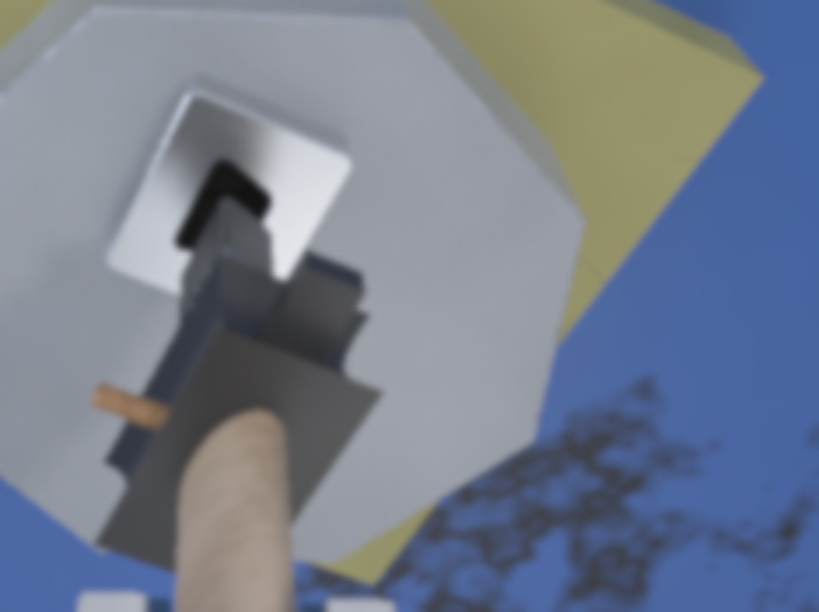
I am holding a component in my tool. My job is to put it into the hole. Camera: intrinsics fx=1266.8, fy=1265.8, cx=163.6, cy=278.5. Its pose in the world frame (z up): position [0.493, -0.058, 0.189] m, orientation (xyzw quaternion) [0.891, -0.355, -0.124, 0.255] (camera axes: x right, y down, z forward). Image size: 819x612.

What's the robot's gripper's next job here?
It's lined up and straight, so slide it straight in.

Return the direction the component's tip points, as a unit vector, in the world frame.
[0.00, 0.00, -1.00]

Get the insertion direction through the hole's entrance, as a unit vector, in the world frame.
[0.00, 0.00, -1.00]

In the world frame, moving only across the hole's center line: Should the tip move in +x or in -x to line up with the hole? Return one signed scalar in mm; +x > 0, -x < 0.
0

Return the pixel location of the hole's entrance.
[226, 215]

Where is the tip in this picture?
[229, 248]

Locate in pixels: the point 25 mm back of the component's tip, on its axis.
[230, 367]

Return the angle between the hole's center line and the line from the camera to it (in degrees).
30

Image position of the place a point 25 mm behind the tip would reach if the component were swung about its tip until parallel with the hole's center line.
[230, 367]

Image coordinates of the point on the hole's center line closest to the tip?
[226, 246]
